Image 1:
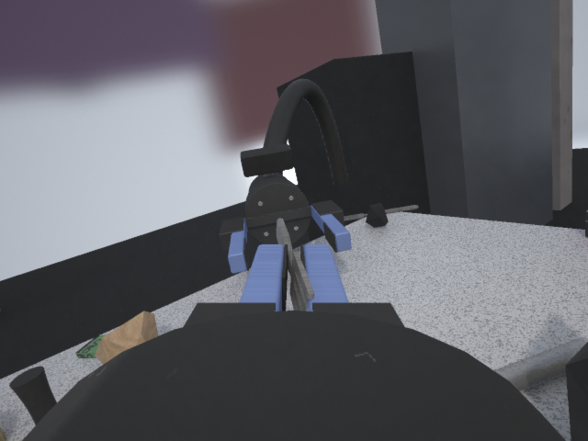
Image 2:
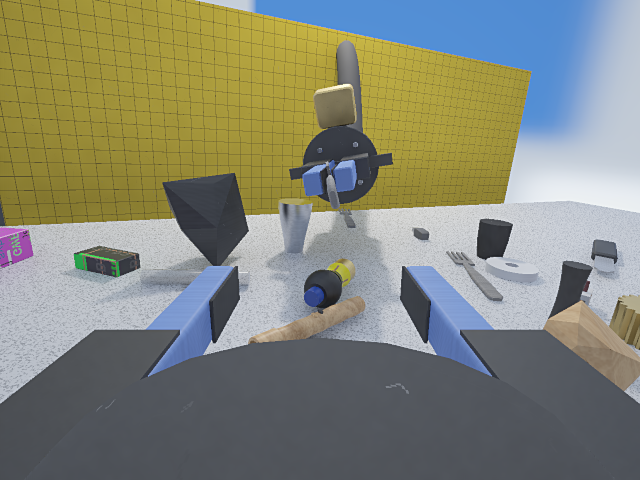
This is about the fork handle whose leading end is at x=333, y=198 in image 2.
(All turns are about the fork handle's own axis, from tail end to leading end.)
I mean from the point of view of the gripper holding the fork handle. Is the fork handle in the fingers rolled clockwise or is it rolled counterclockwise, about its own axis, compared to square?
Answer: Clockwise
